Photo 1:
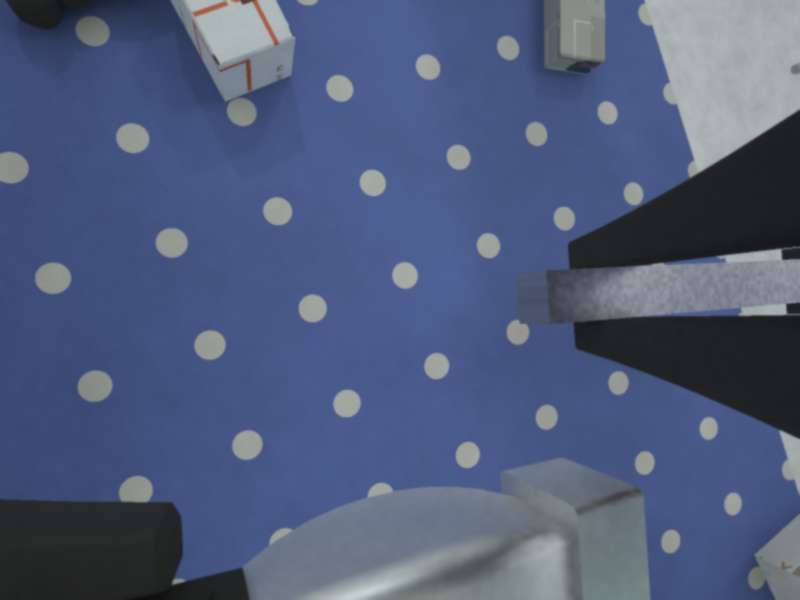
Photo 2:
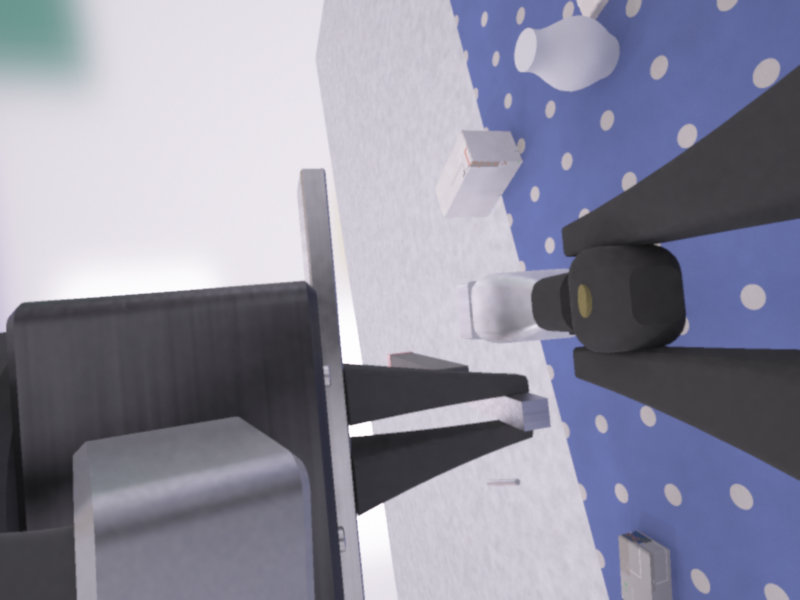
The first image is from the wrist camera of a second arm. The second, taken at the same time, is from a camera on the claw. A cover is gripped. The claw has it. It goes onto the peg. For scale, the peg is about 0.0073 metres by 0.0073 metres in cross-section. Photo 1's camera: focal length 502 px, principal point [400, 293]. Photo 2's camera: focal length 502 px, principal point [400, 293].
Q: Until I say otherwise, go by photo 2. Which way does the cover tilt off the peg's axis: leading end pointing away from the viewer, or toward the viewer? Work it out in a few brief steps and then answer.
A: Leading end at [483, 309]
50 mm back along its center line: [597, 300]
If it were straight, that would be at [612, 301]
The difference has a component of 15.2 px toward the viewer
At about 6.0 px/mm, that's 15.2 / 6.0 = 2.5 mm
Its back end leans asin(2.5 / 50) = 3° that way, so its leading end points away from the viewer
=> Away
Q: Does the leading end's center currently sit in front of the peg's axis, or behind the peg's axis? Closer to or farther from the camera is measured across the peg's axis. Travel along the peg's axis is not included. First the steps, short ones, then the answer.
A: Photo 2: leading end at [483, 309], peg at [536, 414]
Photo 1: leading end at [601, 526], peg at [532, 298]
Let g be the gap along the axis, d the offset away from photo 2's camera, and s the offset downward in photo 2
s ≈ -23.3 mm
In photo 2 it looks -19.1 mm out along the axis: 0.49 g + 0.86 d + 0.15 s = -19.1
In photo 1 it looks -6.0 mm out along the axis: 0.82 g + 0.55 d - 0.16 s = -6.0
Solving: g = 0.5 mm, d = -18.4 mm
=> In front
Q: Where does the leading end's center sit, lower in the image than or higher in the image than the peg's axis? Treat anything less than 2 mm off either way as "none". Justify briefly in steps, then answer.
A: Leading end at [483, 309], peg at [536, 414]
Gap along the axis ≈ 0.5 mm
Pushed straight on, it lands at [483, 309]
Its miss has a component of 94.0 px toward the top of the picture
Scale that way ≈ 4.04 px/mm
Offset = 94.0 / 4.04 = 23.3 mm
=> Higher
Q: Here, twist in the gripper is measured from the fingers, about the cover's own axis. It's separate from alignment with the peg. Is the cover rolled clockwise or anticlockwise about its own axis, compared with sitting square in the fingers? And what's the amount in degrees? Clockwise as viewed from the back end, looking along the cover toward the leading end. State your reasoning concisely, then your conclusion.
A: Across its leading end, its midline runs from [481, 283] to [486, 336]
Square in the fingers, that would run from [481, 283] to [486, 336]
So it's rolled about 0°
=> 0 degrees
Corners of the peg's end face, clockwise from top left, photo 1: [515, 274], [546, 270], [550, 324], [519, 323]
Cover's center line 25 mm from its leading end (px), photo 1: [409, 586]
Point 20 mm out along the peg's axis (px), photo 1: [399, 307]
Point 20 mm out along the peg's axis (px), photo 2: [582, 431]
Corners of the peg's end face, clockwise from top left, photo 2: [521, 402], [547, 398], [550, 427], [524, 431]
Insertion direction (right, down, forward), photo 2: [-0.22, 0.06, 0.97]
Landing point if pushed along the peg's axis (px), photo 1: [605, 525]
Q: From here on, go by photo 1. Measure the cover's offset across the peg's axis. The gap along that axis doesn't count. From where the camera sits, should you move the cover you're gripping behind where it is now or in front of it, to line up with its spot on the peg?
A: Behind
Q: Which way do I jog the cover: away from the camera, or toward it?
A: away
